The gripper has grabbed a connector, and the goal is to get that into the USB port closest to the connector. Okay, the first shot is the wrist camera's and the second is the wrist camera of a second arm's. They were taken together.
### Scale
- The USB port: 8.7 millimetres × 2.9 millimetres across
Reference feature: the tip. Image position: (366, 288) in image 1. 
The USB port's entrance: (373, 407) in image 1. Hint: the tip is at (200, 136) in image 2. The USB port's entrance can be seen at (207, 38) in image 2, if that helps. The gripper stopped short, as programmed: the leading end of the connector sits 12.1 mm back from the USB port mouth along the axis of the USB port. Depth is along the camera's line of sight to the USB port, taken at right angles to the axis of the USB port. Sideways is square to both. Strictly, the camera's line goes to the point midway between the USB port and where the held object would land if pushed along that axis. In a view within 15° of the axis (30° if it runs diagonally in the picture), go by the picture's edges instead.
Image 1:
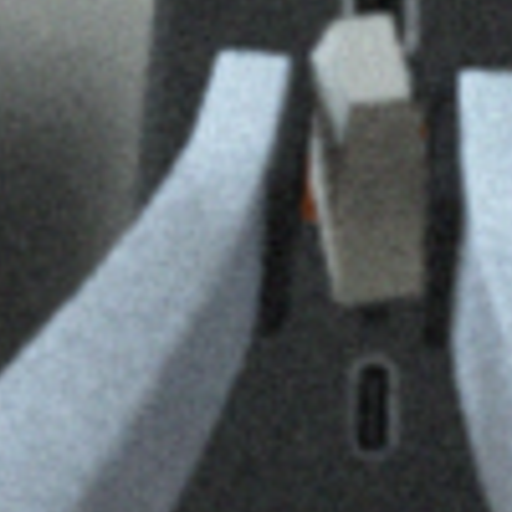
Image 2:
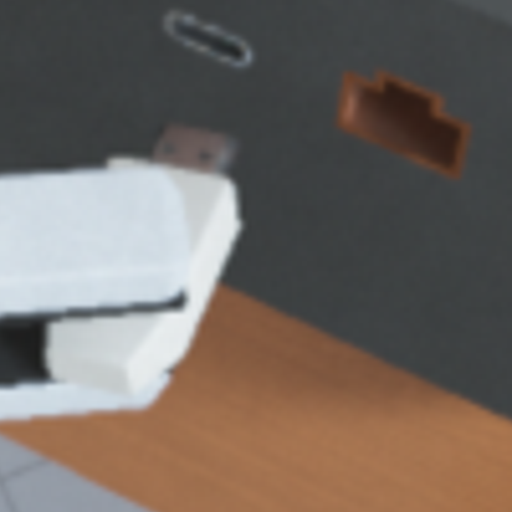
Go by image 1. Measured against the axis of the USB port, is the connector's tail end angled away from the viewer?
yes

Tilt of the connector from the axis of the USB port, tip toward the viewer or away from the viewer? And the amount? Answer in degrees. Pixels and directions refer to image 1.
toward, 7 degrees

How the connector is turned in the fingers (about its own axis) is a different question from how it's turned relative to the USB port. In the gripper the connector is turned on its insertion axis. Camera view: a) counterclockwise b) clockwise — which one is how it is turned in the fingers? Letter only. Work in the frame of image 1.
a

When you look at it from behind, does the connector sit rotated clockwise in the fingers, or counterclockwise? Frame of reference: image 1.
counterclockwise

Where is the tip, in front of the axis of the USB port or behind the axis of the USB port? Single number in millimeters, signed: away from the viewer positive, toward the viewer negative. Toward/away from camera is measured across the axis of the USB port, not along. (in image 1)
5.3

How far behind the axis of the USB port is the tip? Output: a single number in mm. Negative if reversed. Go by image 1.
5.3

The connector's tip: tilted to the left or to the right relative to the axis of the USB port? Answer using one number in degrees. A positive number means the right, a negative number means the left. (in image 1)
2

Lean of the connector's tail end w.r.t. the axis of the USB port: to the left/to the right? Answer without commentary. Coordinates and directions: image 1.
left

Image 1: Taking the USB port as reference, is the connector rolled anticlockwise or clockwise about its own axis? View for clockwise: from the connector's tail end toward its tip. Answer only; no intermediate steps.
anticlockwise

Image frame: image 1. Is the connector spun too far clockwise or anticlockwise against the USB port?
anticlockwise
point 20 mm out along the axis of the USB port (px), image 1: (381, 305)
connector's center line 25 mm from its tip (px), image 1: (369, 91)
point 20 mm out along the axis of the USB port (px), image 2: (112, 178)
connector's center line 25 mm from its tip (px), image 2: (104, 340)
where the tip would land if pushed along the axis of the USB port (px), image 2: (255, 52)
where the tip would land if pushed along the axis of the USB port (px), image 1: (361, 351)

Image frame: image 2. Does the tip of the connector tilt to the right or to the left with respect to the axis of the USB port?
left

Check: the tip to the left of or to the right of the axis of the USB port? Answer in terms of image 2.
right

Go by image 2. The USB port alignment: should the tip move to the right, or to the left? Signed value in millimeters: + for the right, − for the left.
-4.8

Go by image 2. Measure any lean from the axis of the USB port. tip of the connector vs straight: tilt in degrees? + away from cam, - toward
+3°

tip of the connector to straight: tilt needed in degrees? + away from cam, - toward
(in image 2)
-3°

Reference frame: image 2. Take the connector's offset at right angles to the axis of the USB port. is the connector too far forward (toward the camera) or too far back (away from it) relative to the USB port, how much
too far forward, 2.6 mm

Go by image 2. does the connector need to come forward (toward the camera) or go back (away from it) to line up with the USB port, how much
back, 2.6 mm
